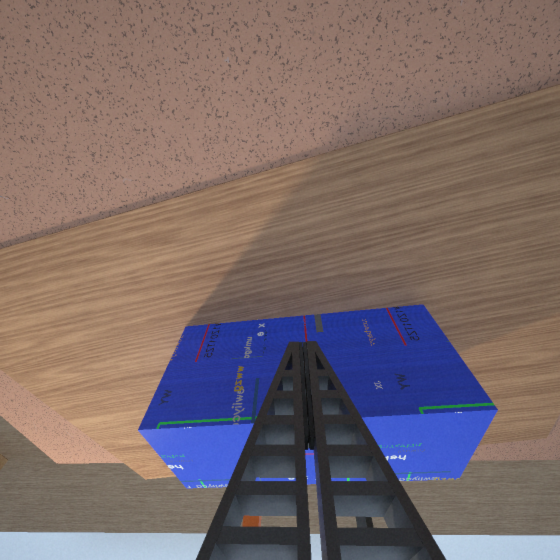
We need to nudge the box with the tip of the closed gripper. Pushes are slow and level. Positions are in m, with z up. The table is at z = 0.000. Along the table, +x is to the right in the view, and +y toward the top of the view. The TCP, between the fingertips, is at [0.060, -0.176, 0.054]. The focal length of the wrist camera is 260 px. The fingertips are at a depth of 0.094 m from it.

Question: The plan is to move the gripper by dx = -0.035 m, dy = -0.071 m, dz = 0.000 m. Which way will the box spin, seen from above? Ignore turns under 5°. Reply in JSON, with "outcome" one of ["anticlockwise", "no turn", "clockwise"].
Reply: {"outcome": "anticlockwise"}
